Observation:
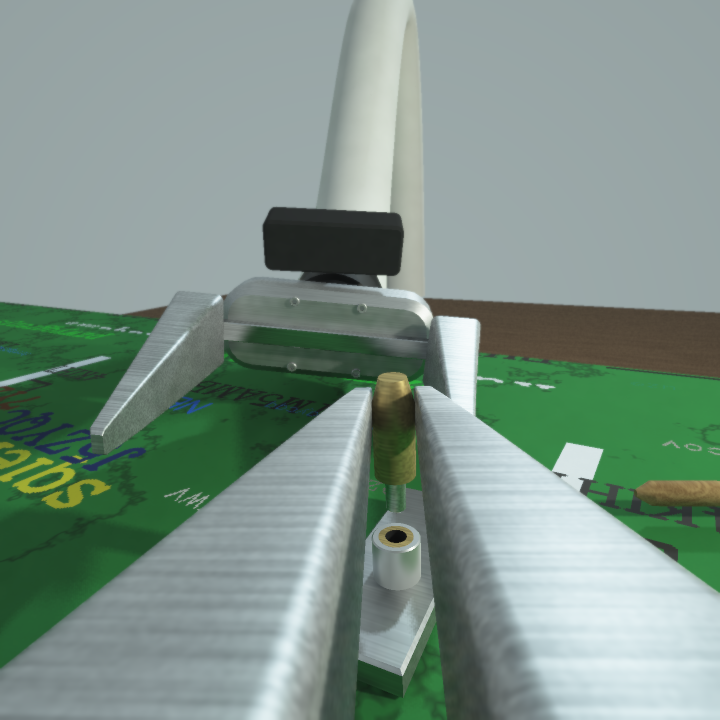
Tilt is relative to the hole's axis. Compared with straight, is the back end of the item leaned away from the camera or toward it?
Toward the camera
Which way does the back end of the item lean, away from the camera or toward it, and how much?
Toward the camera, 3 degrees.
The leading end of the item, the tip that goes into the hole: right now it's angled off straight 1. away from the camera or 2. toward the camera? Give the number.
1
